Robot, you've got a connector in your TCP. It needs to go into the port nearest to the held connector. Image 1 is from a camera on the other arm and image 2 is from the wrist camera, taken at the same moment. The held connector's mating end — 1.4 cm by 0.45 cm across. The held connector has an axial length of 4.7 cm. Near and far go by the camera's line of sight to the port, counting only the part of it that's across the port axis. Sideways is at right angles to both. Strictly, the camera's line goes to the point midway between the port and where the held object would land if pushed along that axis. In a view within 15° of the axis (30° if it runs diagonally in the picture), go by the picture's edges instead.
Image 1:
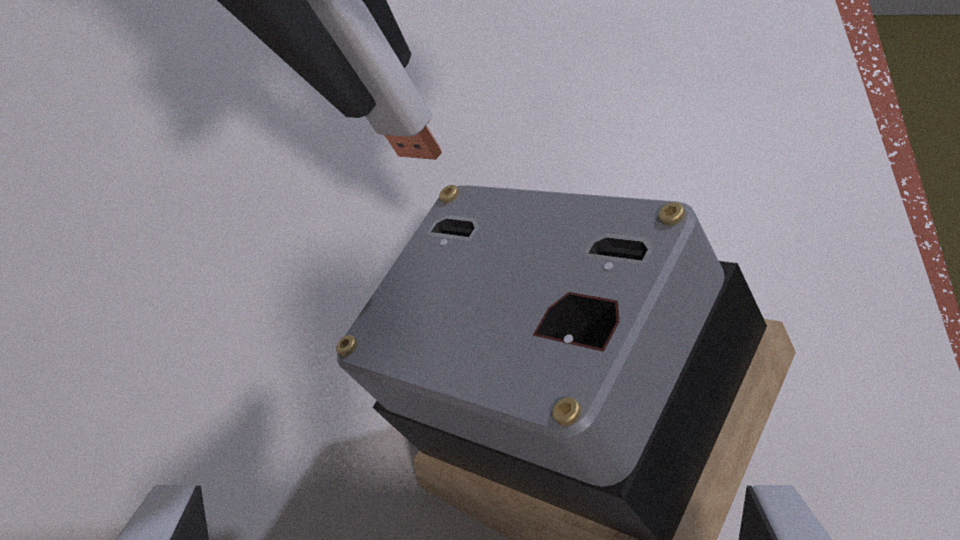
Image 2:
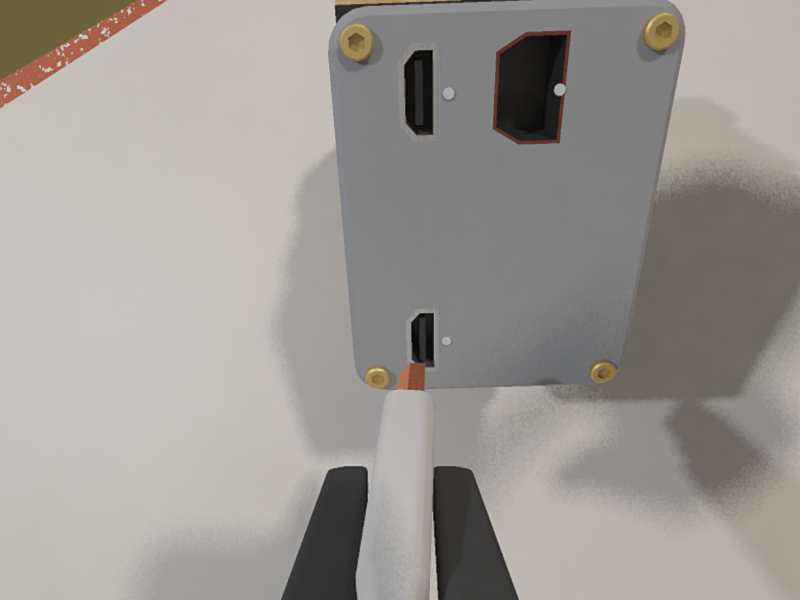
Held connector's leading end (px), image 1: (422, 152)
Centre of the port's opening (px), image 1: (454, 227)
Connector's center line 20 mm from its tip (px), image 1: (381, 89)
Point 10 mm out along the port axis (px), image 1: (435, 203)
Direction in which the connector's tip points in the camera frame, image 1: [0.44, 0.67, 0.60]
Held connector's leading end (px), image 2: (412, 394)
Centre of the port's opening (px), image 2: (422, 341)
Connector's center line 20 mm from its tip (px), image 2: (405, 476)
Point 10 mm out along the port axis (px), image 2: (424, 366)
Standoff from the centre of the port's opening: 26 mm
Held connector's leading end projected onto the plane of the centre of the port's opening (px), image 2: (410, 320)
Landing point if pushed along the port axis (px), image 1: (473, 221)
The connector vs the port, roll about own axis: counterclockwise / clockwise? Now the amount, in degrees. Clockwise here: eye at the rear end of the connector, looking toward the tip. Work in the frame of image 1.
2° clockwise
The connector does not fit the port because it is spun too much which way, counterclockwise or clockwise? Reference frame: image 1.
clockwise
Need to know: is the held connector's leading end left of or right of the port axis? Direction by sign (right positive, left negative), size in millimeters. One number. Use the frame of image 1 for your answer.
5
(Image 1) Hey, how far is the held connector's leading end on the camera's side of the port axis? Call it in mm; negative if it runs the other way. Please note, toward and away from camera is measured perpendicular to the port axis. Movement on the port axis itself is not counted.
3
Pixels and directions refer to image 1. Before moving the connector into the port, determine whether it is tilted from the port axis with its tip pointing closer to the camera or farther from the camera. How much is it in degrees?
2° closer
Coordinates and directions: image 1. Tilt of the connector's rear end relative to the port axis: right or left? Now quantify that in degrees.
4° right
